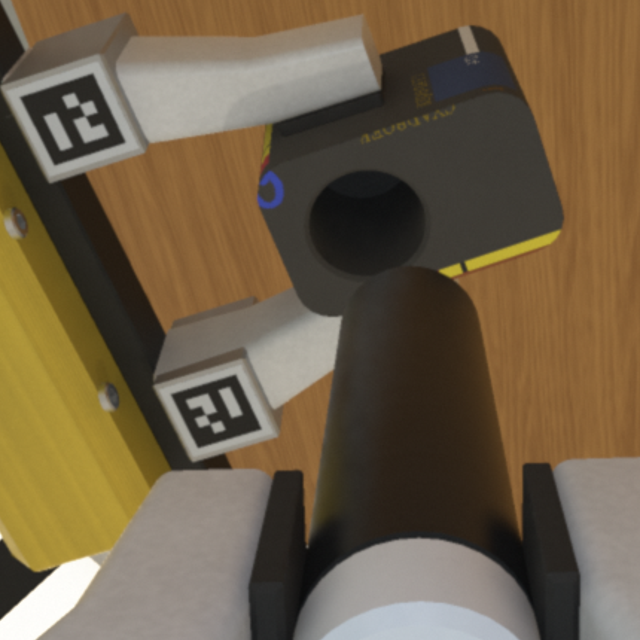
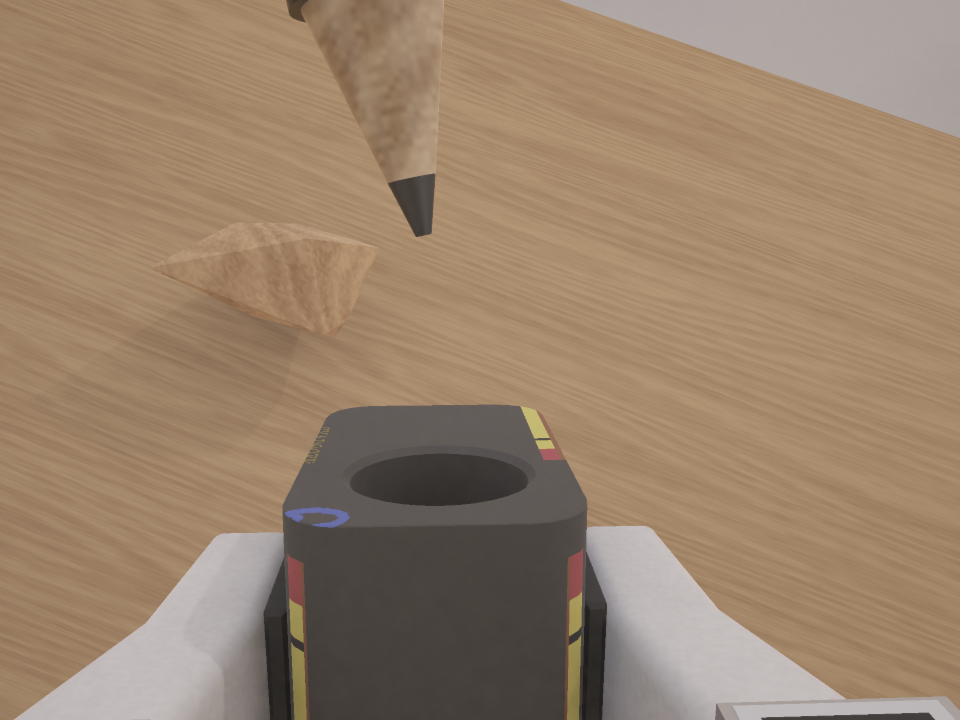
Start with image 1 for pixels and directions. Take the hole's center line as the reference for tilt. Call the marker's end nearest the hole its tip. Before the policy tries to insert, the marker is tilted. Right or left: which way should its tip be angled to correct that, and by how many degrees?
Left, 2 degrees
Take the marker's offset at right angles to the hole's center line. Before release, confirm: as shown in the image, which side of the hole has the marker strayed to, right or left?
Right
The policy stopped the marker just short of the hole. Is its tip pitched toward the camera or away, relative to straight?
Its tip is pitched away from the camera.
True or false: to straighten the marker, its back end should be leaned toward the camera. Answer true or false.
false
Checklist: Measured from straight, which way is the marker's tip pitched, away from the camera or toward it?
The tip is pitched 11° away from the camera.
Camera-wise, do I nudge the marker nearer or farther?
farther
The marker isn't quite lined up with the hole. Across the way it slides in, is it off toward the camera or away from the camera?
toward
